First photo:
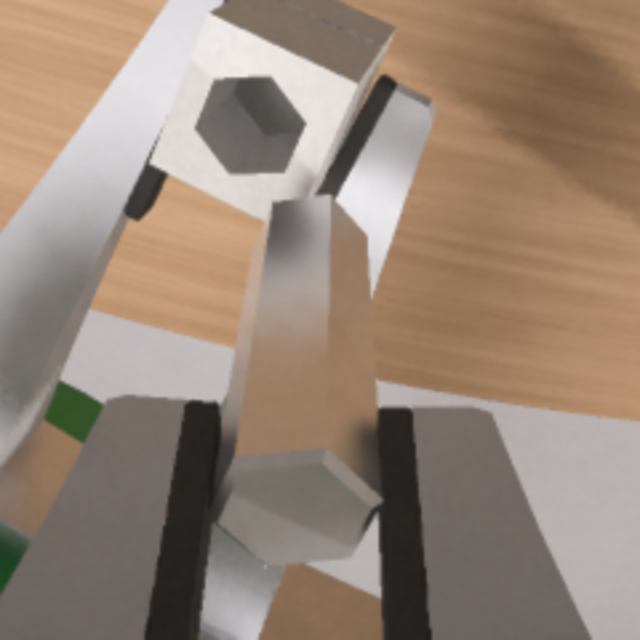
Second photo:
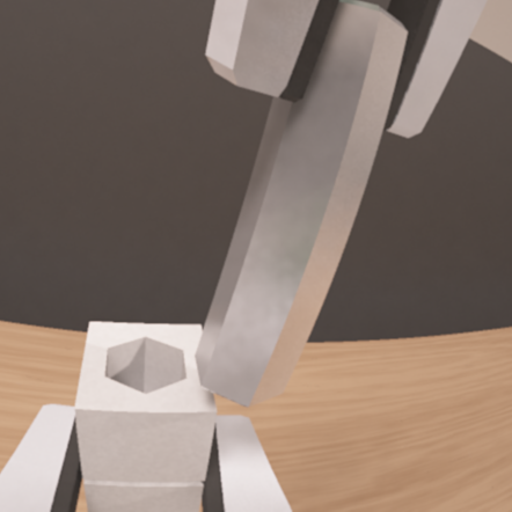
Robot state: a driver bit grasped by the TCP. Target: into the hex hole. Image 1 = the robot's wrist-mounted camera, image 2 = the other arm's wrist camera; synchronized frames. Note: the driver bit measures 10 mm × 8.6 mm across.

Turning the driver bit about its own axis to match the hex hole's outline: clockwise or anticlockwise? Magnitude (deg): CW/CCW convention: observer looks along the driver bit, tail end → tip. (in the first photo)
Clockwise, 1 degree
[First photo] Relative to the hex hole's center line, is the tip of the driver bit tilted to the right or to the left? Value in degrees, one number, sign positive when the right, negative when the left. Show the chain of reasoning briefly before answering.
Tip at (309, 239)
30 mm back along its center line: (297, 445)
If it were straight, that would be at (200, 427)
The difference has a component of 95.0 px to the right
At about 16.09 px/mm, that's 95.0 / 16.09 = 5.9 mm
Its tail end leans asin(5.9 / 30) = 11° that way, so its tip points to the left
Answer: -11
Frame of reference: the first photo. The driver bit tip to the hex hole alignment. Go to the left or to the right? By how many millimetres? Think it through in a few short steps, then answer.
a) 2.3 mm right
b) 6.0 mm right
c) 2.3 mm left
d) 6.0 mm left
Tip at (309, 239), hex hole at (249, 126)
Gap along the axis ≈ 2.9 mm
Pushed straight in, it lands at (317, 226)
Its miss has a component of 65.8 px to the right
Scale that way ≈ 11.01 px/mm
Offset = 65.8 / 11.01 = 6.0 mm
Answer: d
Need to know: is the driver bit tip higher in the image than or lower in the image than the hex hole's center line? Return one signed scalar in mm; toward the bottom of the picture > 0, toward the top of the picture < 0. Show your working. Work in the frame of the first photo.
Tip at (309, 239), hex hole at (249, 126)
Gap along the axis ≈ 2.9 mm
Pushed straight in, it lands at (317, 226)
Its miss has a component of 95.6 px toward the bottom of the picture
Scale that way ≈ 10.43 px/mm
Offset = 95.6 / 10.43 = 9.2 mm
Answer: 9.2
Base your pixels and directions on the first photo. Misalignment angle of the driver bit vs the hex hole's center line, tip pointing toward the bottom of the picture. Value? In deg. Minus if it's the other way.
-2
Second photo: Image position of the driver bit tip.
(236, 379)
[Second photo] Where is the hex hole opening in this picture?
(145, 363)
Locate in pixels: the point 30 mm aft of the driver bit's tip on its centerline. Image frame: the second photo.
(334, 86)
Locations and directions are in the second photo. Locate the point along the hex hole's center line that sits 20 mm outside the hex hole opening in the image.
(151, 200)
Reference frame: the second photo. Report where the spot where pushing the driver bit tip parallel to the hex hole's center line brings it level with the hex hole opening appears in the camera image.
(232, 399)
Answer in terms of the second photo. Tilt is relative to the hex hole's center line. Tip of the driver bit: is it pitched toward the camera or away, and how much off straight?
Toward, 5°
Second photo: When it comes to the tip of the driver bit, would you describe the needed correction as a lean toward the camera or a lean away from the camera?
Away
